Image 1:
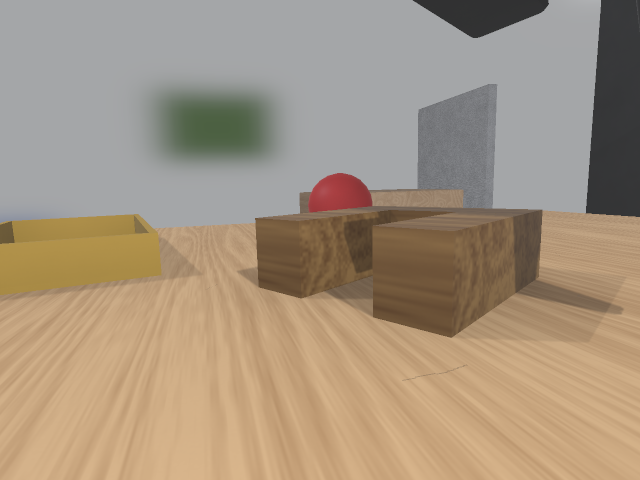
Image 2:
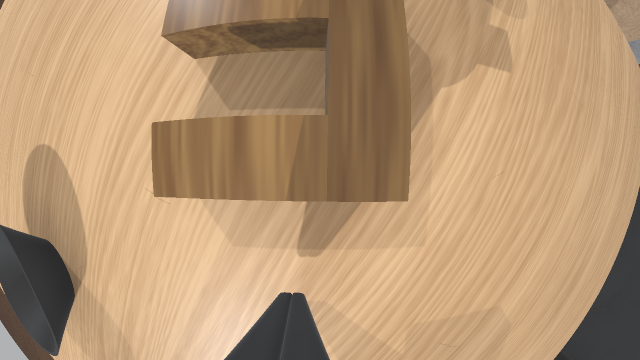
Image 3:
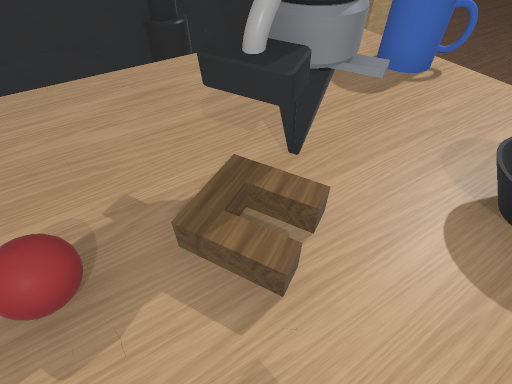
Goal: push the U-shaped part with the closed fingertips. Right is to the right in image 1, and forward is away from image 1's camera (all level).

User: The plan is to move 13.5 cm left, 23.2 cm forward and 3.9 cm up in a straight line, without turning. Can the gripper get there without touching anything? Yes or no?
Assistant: No
